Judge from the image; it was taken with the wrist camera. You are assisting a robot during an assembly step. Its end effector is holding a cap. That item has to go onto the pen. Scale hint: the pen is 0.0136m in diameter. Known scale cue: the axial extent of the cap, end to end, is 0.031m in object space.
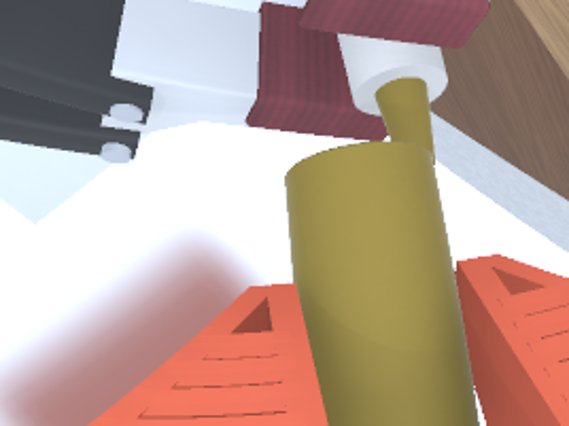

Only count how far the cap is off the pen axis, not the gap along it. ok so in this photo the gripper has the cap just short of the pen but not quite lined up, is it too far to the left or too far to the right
too far to the left
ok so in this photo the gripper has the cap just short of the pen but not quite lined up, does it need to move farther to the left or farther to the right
farther to the right
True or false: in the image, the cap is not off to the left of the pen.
False
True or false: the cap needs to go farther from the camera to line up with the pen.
True
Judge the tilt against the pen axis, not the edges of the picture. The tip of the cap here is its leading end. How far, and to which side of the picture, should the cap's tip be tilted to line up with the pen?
2.1° to the left
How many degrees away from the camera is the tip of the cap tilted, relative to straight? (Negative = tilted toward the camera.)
-3.6°
